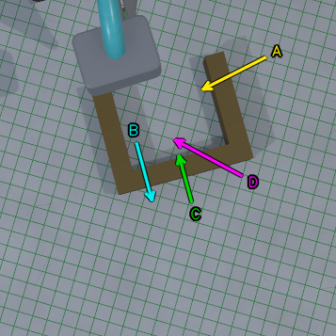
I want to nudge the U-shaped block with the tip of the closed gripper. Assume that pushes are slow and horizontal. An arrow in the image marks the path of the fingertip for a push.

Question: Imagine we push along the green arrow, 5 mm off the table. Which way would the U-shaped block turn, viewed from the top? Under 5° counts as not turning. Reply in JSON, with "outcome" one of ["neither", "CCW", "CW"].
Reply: {"outcome": "neither"}
